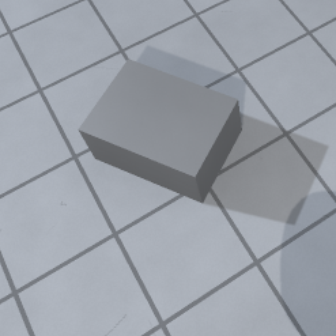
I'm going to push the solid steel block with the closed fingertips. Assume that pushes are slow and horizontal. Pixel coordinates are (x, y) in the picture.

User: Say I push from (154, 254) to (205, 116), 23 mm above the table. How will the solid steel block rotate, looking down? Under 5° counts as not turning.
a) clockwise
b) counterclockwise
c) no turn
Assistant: b
